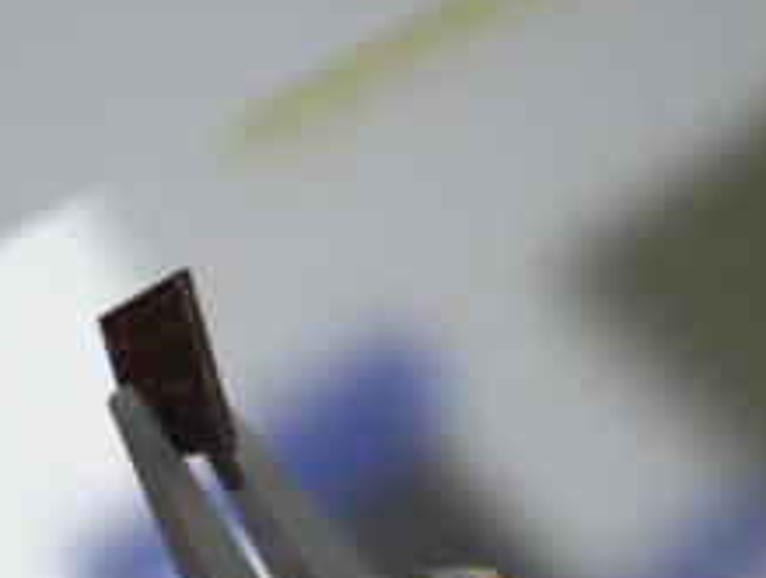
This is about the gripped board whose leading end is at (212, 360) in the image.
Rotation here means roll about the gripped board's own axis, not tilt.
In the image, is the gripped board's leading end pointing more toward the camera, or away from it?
Toward
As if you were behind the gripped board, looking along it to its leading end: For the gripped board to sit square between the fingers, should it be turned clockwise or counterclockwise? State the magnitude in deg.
Clockwise, 16°
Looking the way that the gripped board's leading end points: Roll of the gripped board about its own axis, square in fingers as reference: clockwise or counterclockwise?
Counterclockwise
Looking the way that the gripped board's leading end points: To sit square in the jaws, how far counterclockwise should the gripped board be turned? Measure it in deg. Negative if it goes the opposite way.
-16
